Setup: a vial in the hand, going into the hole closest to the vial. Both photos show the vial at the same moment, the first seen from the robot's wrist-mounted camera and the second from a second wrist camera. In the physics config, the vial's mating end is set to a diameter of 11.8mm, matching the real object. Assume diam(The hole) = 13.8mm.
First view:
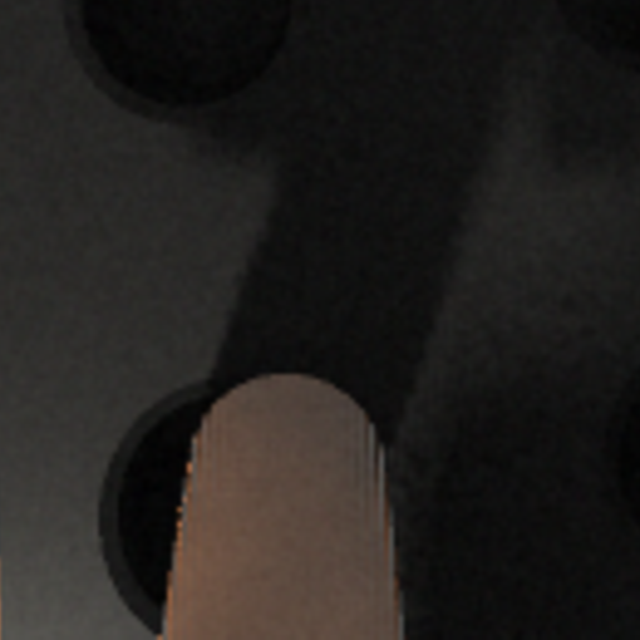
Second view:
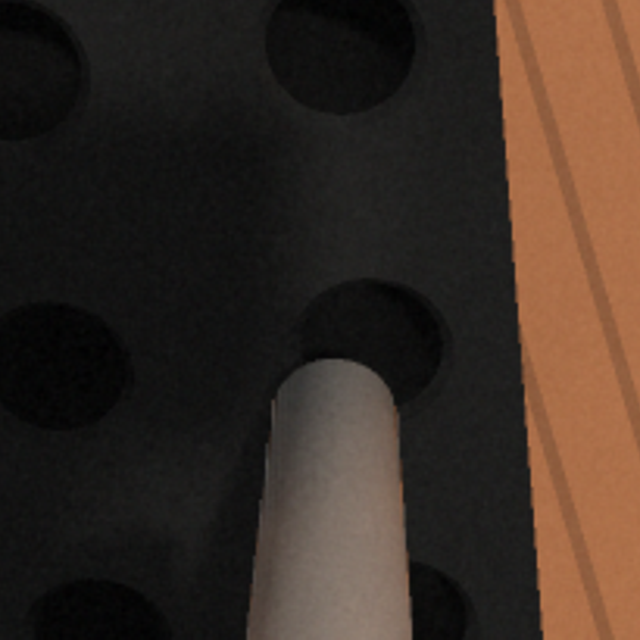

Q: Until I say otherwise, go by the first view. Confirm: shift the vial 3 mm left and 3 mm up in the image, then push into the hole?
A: Not yet. That move goes the wrong way. Swing the vial's rear end 6.4° up in the image, pivoting on its tip. Shift the vial 3 mm left and 3 mm down in the image. Then guide it straight in.
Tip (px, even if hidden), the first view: (286, 472)
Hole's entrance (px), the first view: (229, 516)
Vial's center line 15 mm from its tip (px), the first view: (284, 565)
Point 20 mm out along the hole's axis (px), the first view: (224, 604)
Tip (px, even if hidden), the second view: (334, 413)
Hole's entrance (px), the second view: (371, 353)
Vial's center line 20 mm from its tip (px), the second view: (331, 536)
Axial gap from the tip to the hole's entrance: 5 mm
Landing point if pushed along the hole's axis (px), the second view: (335, 384)
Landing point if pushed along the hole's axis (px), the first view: (285, 455)
